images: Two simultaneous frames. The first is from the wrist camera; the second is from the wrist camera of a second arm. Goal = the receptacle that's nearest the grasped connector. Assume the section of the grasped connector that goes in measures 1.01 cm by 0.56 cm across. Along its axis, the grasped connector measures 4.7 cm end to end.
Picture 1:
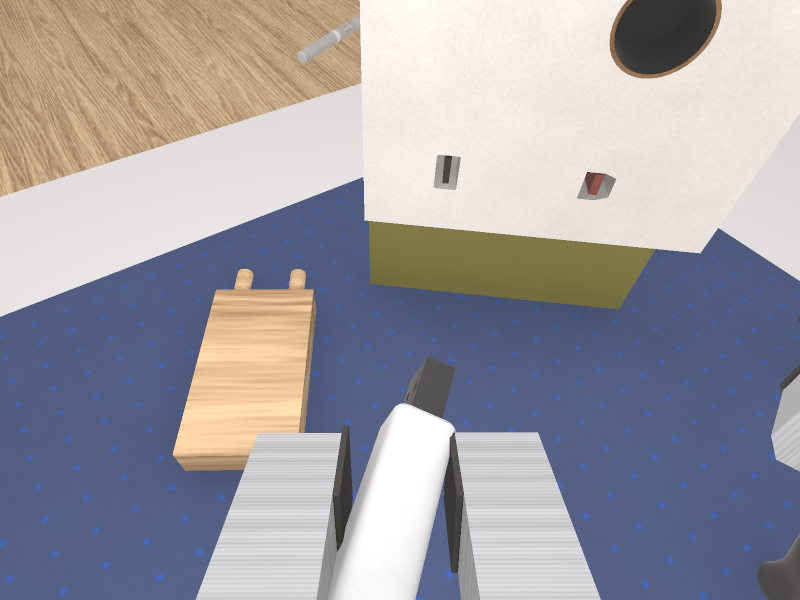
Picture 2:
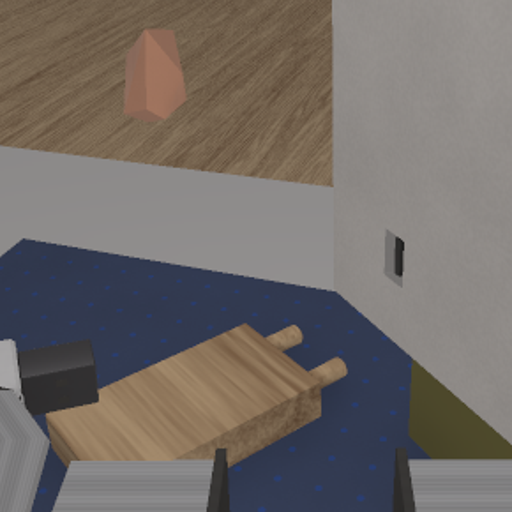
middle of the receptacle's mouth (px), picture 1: (446, 172)
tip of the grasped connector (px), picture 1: (432, 374)
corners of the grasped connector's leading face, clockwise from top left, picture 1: (428, 354), (456, 367), (436, 391), (410, 380)
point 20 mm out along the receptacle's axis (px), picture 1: (443, 224)
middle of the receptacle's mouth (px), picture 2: (393, 258)
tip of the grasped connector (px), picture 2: (94, 370)
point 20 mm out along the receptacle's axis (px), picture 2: (304, 289)
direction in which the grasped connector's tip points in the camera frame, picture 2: [0.94, -0.15, 0.32]
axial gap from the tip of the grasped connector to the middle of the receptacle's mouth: 59.5 mm
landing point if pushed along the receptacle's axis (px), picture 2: (394, 267)
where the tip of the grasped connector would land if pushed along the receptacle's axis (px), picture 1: (446, 179)
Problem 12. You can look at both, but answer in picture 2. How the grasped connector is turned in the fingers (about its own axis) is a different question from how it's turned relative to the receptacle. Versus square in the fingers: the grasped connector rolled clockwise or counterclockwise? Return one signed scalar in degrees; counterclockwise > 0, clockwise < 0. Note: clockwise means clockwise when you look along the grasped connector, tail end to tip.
-18
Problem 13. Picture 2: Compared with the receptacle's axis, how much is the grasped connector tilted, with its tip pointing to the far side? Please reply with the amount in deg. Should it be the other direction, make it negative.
-7
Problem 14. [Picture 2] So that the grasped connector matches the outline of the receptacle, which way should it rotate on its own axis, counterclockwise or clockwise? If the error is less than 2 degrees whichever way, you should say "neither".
counterclockwise
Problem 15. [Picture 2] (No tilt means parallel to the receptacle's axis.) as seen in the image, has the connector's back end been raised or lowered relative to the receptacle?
it's been raised.
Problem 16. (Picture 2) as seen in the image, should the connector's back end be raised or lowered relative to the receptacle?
it should be lowered.
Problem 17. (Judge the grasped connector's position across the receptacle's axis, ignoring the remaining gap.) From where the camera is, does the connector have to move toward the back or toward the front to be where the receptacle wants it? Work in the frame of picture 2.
front
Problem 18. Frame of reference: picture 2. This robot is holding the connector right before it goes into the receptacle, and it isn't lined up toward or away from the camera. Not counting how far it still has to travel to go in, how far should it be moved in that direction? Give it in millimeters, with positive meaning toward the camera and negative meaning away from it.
+1.1 mm
